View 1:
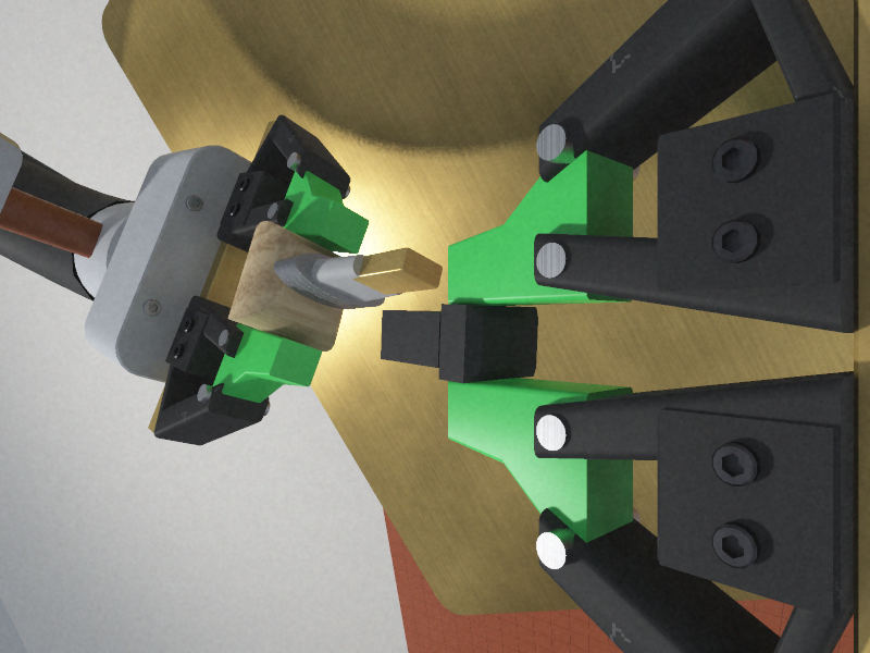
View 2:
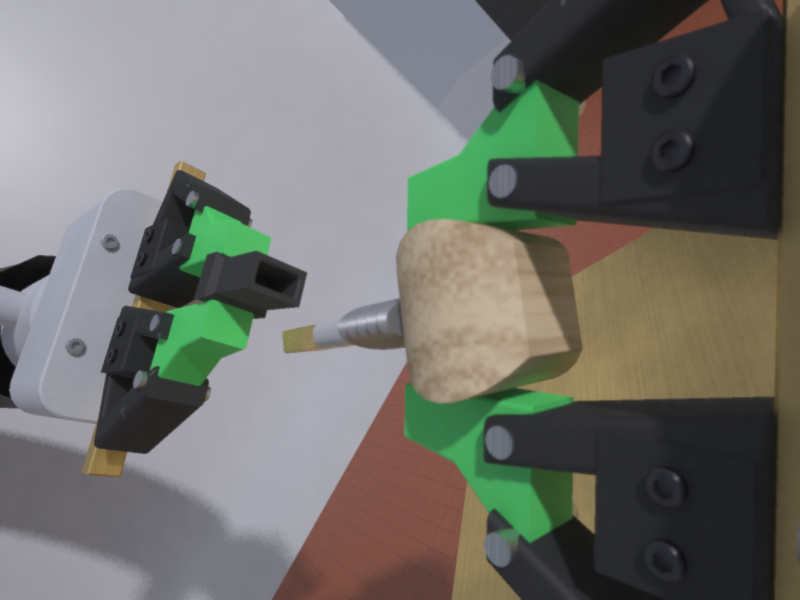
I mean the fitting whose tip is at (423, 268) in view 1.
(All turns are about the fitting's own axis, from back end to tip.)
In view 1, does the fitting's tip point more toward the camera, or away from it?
toward
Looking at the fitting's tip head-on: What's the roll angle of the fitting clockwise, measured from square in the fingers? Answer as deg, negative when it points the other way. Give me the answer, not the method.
0
